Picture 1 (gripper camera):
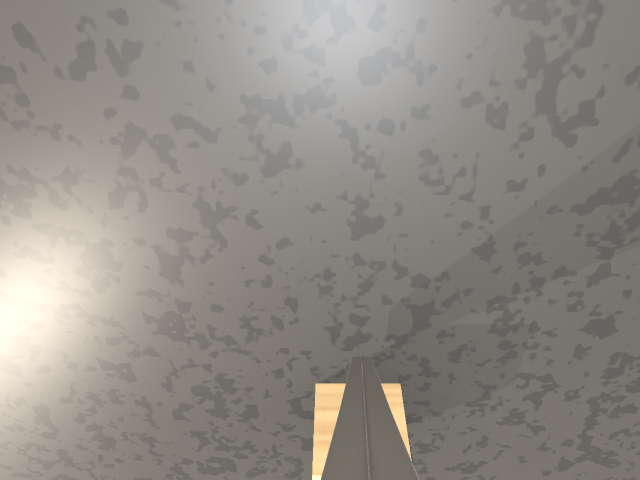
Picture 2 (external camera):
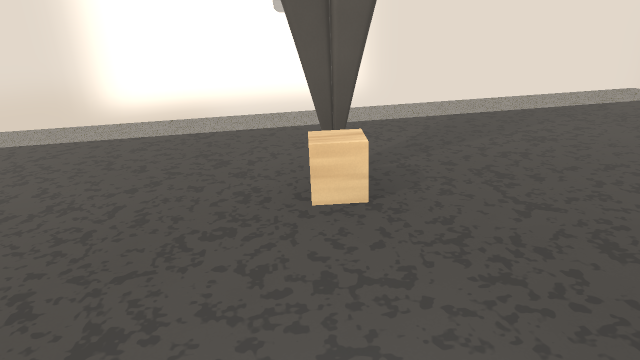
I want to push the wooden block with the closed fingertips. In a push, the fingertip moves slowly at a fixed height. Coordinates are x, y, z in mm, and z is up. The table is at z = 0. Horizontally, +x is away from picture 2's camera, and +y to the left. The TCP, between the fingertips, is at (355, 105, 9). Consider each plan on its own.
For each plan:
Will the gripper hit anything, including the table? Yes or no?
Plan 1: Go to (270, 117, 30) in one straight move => Yes
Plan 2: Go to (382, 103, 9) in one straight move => No
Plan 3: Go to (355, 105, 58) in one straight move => No
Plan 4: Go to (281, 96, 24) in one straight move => Yes
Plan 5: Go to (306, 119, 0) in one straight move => Yes
